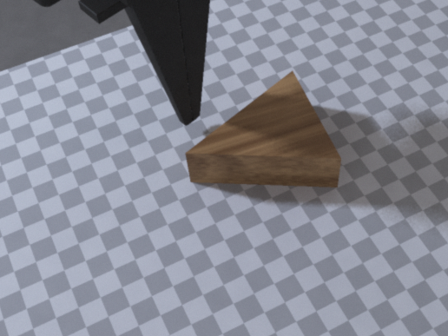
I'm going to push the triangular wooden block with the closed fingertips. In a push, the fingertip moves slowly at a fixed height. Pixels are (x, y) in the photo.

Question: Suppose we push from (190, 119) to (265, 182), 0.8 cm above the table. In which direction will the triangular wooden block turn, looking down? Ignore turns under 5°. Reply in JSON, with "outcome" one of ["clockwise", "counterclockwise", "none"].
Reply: {"outcome": "counterclockwise"}
